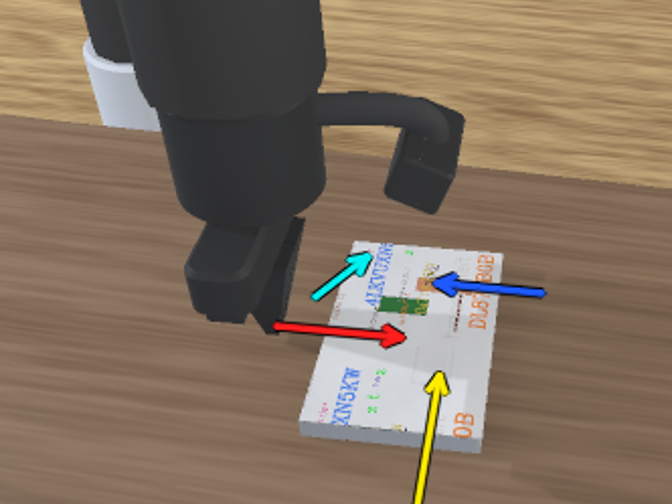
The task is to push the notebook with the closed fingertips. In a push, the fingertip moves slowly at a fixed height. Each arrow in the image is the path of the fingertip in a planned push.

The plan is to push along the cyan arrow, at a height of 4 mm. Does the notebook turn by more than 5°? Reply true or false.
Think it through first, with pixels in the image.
The push goes from (315, 297) to (367, 256).
In the image, it goes mostly right.
The center of mass is at (410, 336).
The push's line passes above the center of mass.
Pushing right, above the center of mass, turns it clockwise.
Answer: true
